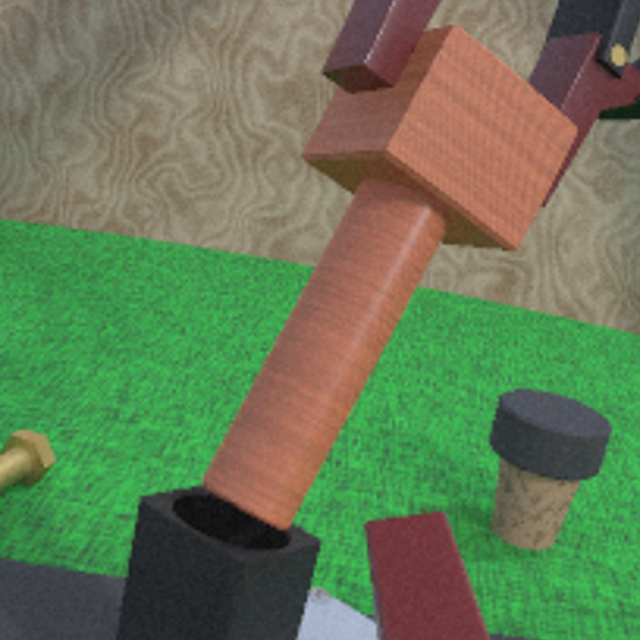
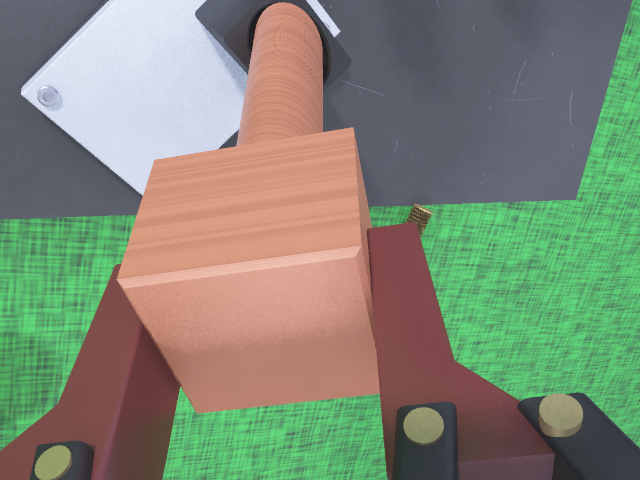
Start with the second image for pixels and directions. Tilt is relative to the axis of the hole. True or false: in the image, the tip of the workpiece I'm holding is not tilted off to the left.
True

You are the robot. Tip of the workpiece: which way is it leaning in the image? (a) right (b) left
a

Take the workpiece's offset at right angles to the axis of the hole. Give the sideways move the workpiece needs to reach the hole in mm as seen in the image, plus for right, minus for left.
+1.5 mm

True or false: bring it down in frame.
True

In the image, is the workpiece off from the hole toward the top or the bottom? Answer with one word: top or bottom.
top

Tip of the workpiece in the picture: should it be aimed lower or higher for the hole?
lower

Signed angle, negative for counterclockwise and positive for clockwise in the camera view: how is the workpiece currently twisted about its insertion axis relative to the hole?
25°

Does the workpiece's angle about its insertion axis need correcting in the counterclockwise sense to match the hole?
Yes.

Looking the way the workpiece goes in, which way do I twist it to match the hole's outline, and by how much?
Counterclockwise, 25°
